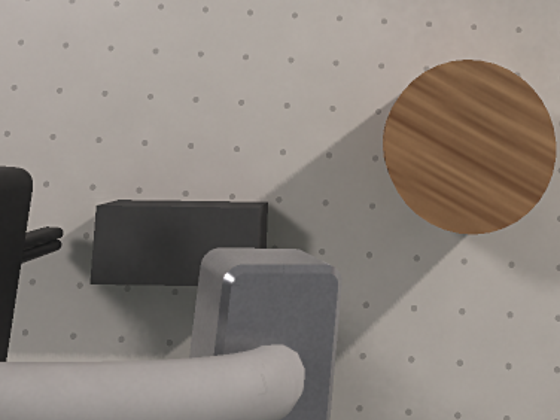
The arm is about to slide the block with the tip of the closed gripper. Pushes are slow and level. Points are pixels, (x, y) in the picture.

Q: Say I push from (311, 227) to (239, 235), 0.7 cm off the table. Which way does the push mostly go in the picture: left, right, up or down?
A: left

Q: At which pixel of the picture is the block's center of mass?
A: (183, 241)

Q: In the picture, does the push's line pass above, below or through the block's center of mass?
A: Through it

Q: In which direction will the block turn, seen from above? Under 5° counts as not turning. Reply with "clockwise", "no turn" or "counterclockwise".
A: no turn
